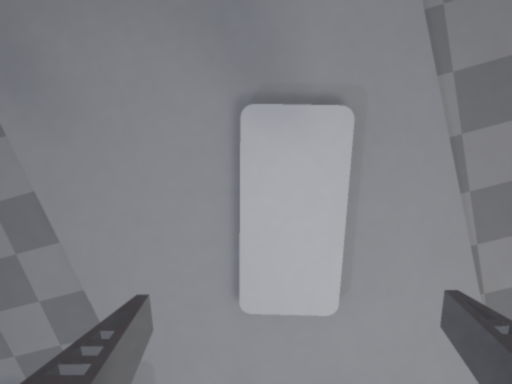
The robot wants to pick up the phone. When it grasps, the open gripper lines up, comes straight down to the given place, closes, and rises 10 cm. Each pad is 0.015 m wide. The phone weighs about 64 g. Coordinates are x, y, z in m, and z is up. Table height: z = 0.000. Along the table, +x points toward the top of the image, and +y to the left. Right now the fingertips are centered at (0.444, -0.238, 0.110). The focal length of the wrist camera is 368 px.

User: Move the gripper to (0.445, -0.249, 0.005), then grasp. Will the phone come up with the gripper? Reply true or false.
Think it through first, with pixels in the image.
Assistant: Open fingertips: (214, 218) and (382, 215)
Their height above the table: 0.005 m
Way in: clear.
The fingers overlap it by 0.004 m from their tips.
Width at the pads: 0.067 m
Once gripped, the pads press on it head-on.
Weight: about 64 g
Center of mass: (292, 215), 0.001 m horizontally from the middle of where it's gripped
The pads can hold that.
Answer: true

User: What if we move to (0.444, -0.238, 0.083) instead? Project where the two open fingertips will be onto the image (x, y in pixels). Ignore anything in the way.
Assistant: (169, 278) and (413, 274)

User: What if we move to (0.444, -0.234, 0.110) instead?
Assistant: (140, 312) and (430, 308)

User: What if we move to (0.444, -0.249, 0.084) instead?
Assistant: (192, 279) and (439, 275)

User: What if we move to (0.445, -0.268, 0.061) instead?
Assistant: (238, 254) and (456, 250)
